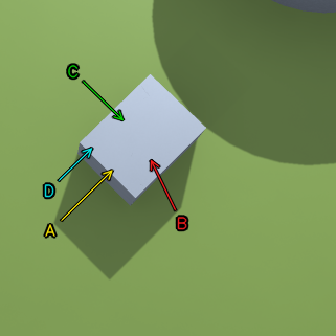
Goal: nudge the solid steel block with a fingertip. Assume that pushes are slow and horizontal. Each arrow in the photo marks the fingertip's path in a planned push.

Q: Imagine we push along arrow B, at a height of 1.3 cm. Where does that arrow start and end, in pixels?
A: From [175, 210] to [151, 160]

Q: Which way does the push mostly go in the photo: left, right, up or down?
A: up

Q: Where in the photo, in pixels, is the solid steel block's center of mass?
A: [140, 141]

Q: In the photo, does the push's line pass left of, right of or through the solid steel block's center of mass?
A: Through it

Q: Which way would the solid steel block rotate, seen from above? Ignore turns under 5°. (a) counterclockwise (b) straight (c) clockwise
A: b
